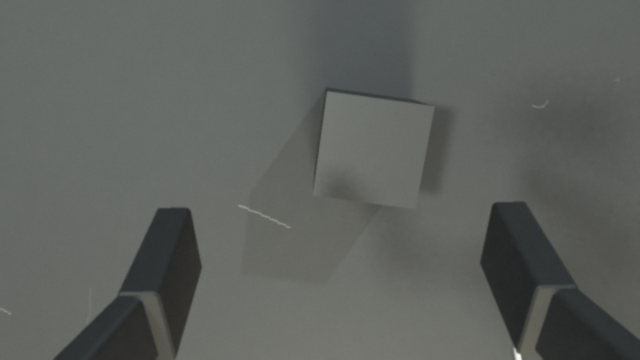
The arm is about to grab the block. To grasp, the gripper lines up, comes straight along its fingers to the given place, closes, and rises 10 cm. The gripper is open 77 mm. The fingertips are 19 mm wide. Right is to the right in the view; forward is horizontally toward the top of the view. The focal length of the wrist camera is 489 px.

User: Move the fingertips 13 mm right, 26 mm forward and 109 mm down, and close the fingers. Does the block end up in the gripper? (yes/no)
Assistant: yes
